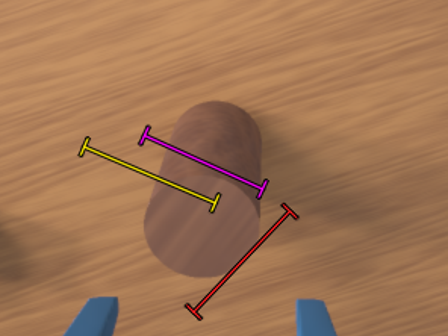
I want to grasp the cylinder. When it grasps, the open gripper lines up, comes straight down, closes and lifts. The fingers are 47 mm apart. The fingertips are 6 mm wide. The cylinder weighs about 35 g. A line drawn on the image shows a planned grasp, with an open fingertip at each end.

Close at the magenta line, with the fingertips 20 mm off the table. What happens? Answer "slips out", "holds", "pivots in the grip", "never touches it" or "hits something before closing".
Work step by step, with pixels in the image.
Open fingertips: [144, 135] and [262, 189]
Way in: clear.
The fingers overlap it by 40 mm from their tips.
Width at the pads: 35 mm
Once gripped, the pads press on it head-on.
Weight: about 35 g
Center of mass: [210, 180], 0 mm horizontally from the middle of where it's gripped
The pads can hold that.
Answer: holds
